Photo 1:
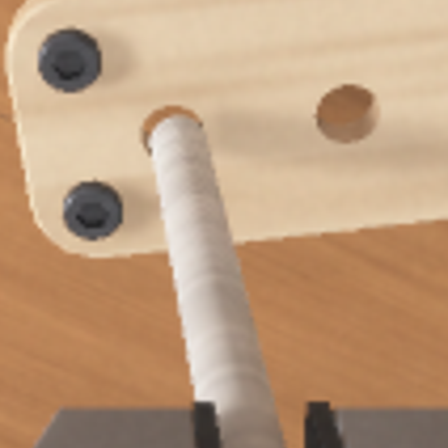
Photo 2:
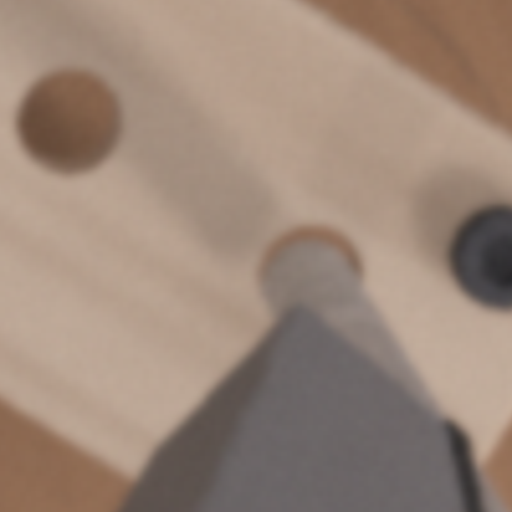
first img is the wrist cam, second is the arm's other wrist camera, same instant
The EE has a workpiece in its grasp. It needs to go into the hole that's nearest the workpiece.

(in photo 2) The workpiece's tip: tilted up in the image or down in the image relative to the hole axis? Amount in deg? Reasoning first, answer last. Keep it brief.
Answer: Tip at [308, 286]
10 mm back along its center line: [334, 332]
If it were straight, that would be at [345, 334]
The difference has a component of 2.5 px up in the image
At about 20.47 px/mm, that's 2.5 / 20.47 = 0.1 mm
Its back end leans asin(0.1 / 10) = 1° that way, so its tip points down in the image
Answer: 1 degree down

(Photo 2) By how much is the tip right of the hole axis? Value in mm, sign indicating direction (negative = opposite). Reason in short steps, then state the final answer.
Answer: Tip at [308, 286], hole at [311, 276]
Gap along the axis ≈ 2.1 mm
Pushed straight in, it lands at [300, 277]
Its miss has a component of 10.2 px left
Scale that way ≈ 19.04 px/mm
Offset = 10.2 / 19.04 = 0.5 mm
Answer: -0.5

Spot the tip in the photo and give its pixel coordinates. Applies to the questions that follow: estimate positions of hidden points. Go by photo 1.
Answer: [178, 141]

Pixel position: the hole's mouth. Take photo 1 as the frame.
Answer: [172, 134]

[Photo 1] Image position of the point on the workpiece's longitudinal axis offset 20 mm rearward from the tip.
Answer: [203, 254]

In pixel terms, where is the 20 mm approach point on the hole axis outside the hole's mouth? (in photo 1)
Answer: [182, 250]

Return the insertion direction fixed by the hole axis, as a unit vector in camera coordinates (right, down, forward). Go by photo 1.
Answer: [0.00, -0.49, 0.87]

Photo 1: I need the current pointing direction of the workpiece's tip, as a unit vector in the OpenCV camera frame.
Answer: [-0.05, -0.47, 0.88]

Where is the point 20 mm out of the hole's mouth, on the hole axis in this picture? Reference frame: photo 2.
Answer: [389, 375]

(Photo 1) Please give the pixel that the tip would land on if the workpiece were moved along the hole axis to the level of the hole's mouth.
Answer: [177, 131]

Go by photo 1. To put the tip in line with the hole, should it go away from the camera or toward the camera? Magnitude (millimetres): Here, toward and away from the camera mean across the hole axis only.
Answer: 0.3 mm away

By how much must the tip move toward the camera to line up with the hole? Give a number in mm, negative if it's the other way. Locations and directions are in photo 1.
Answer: -0.3
